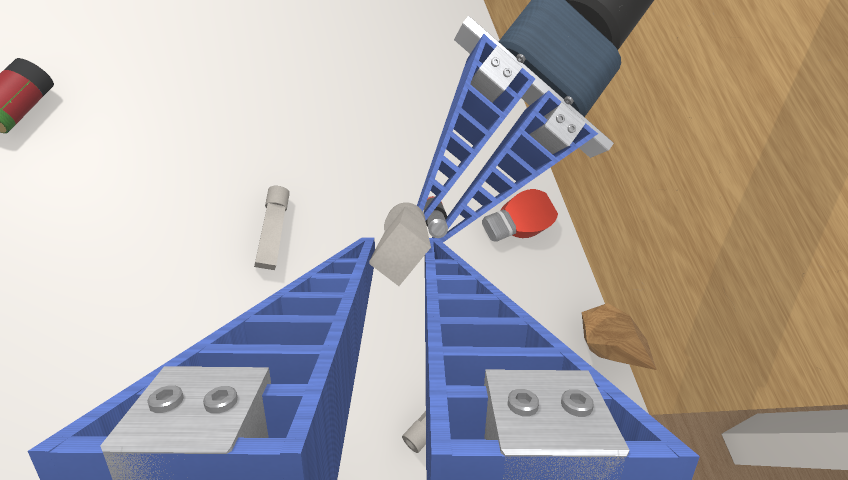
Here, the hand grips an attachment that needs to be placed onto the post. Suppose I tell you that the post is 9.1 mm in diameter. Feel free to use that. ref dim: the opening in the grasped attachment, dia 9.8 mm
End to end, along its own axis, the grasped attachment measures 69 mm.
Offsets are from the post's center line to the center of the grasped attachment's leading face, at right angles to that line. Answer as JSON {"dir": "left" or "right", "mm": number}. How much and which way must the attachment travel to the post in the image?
{"dir": "right", "mm": 14.6}
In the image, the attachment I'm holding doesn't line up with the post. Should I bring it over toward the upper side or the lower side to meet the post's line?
lower
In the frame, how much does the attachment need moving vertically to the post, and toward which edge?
3.5 mm, toward the bottom edge
